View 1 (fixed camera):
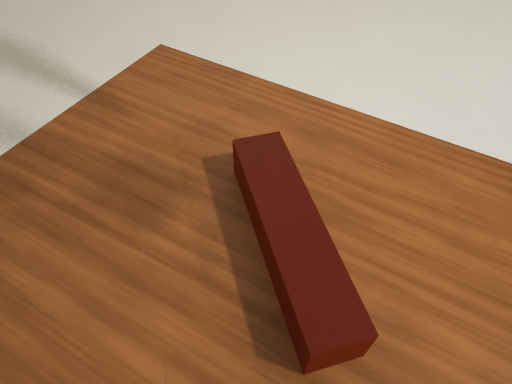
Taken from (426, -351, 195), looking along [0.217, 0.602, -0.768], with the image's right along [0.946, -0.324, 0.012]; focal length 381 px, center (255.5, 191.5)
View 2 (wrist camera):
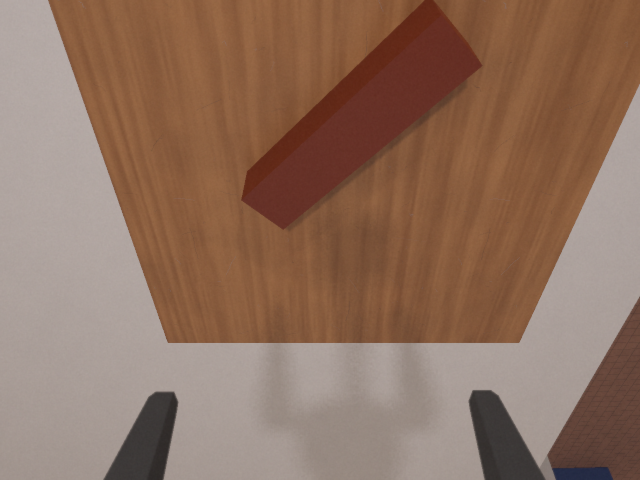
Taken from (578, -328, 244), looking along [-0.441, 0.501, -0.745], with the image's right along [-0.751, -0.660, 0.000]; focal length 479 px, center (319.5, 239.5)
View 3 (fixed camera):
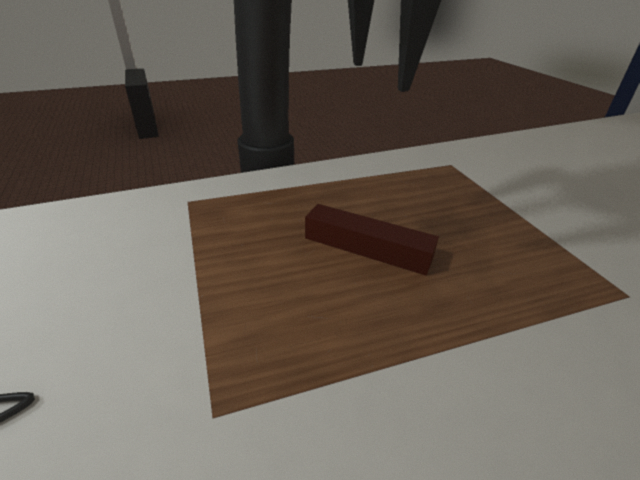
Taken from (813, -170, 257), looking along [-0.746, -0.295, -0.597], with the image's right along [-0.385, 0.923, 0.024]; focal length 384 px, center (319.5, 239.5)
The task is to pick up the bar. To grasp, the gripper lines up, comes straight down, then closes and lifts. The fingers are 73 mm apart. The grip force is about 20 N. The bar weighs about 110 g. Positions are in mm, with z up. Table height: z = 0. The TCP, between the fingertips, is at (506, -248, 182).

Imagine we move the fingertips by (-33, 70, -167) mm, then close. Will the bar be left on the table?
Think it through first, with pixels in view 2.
Open fingertips: (226, 212) and (346, 211)
Their height above the table: 15 mm
Way in: clear.
The fingers overlap it by 14 mm from their tips.
They meet a corner or a slope.
That's too steep for friction to hold.
Answer: Yes

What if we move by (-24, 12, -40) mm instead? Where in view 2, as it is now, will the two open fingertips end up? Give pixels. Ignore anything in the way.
(247, 328) and (458, 327)

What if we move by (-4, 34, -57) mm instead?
(174, 297) and (368, 296)
